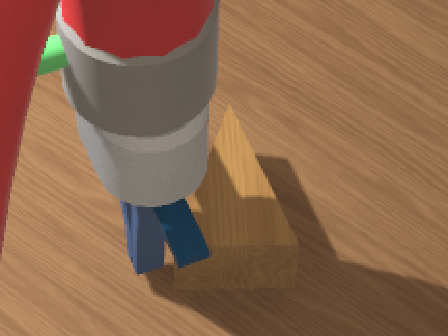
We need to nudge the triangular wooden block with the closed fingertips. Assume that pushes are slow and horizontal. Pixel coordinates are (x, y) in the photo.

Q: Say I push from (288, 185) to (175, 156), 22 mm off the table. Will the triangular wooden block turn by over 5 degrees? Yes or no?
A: Yes
